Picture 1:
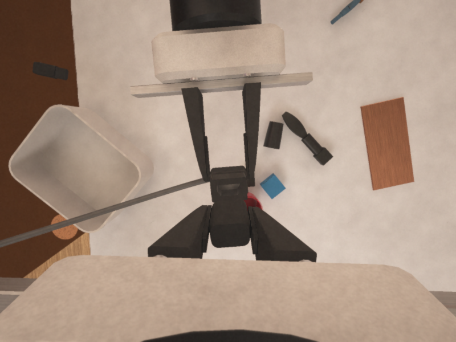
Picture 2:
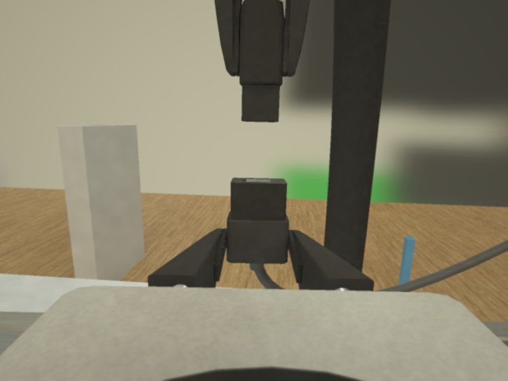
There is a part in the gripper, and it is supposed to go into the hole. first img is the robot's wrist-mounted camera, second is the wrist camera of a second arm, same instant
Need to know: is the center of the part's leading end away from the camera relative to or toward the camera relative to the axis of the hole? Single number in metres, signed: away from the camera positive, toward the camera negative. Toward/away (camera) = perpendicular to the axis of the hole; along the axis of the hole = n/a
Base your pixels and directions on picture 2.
0.000
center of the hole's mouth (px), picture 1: (228, 190)
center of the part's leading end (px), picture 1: (229, 201)
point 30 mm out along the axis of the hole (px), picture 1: (229, 204)
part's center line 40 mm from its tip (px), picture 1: (230, 231)
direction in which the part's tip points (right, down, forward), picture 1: [0.00, -0.20, 0.98]
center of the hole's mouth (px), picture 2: (258, 180)
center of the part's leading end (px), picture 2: (259, 121)
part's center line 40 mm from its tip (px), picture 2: (262, 16)
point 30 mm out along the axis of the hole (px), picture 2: (260, 108)
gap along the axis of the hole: 0.024 m
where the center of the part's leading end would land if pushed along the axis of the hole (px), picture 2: (258, 180)
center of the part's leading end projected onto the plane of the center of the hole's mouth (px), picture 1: (229, 189)
